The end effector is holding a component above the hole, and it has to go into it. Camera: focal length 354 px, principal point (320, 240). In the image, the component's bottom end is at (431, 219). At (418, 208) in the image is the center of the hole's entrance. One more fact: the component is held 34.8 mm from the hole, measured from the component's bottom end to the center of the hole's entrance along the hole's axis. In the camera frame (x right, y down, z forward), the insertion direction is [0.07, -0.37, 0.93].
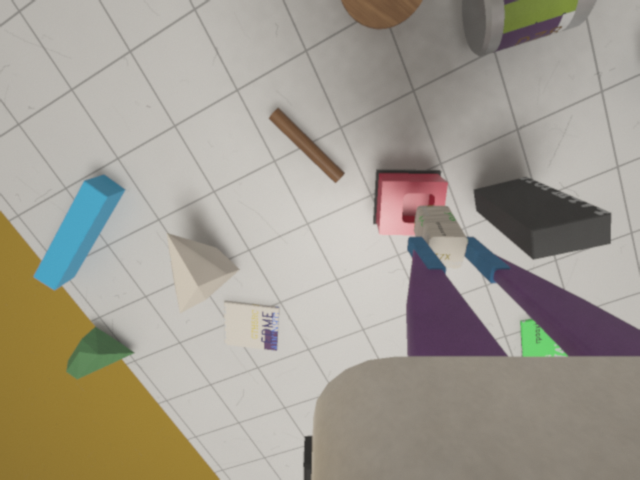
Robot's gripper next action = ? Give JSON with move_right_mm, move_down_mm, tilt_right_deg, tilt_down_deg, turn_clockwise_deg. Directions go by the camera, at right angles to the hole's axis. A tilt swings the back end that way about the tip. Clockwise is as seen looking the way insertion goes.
{"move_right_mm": 0.4, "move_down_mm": 4.4, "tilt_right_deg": -1, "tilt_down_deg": -9, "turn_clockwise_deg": 0}
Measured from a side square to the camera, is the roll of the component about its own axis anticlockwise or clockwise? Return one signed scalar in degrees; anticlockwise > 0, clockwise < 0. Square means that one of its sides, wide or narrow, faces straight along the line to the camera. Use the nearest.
-28.7
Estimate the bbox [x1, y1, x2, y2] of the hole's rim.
[401, 193, 435, 223]
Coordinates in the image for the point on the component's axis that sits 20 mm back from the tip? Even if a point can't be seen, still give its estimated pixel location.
(440, 239)
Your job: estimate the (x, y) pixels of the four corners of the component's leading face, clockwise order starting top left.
(417, 205), (450, 205), (444, 233), (413, 233)
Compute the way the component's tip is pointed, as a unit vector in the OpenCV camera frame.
[0.06, -0.51, 0.86]
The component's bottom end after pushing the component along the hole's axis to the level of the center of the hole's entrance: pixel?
(418, 201)
